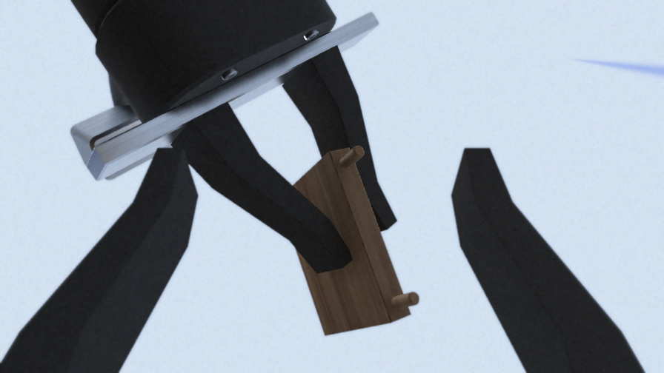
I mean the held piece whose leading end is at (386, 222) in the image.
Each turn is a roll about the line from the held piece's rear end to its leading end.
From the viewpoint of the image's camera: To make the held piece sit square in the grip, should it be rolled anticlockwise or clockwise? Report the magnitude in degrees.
19° anticlockwise
